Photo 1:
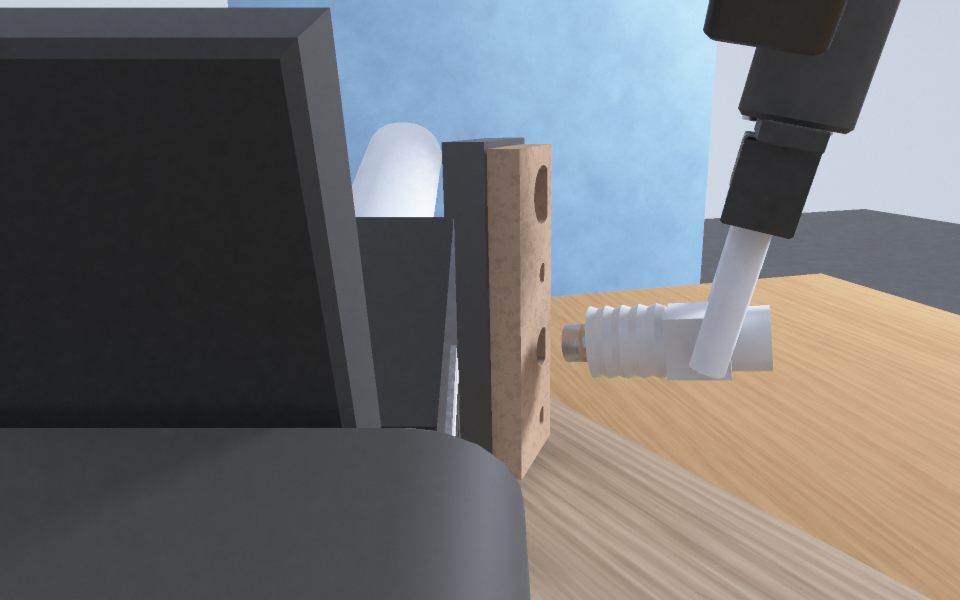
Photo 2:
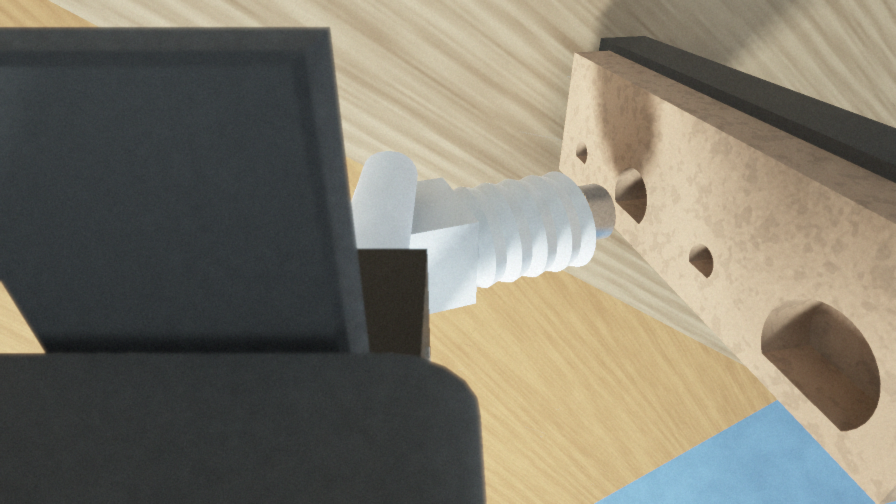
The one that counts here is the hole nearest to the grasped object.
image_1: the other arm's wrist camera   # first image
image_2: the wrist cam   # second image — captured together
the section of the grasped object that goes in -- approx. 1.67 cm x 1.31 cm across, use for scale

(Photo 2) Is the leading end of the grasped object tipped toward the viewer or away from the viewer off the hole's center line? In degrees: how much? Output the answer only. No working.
7 degrees away
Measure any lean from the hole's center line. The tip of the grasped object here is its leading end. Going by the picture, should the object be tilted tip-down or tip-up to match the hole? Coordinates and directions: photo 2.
tip-down
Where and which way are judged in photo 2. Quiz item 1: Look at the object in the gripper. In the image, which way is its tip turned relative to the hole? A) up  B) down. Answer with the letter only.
A
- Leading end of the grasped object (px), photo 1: x=566, y=343
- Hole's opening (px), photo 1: x=542, y=346
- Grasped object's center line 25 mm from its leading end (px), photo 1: x=622, y=342
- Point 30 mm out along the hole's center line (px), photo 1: x=609, y=353
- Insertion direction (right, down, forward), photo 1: [-0.93, -0.08, 0.36]
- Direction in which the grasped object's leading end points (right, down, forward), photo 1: [-0.92, 0.05, 0.40]
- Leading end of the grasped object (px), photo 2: x=598, y=211
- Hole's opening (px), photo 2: x=630, y=197
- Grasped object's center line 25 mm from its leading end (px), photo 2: x=521, y=226
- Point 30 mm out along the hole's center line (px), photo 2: x=533, y=207
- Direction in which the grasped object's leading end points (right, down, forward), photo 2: [0.94, -0.19, 0.28]
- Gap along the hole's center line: 10.4 mm
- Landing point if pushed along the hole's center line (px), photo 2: x=631, y=208
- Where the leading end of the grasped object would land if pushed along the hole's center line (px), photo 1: x=544, y=341
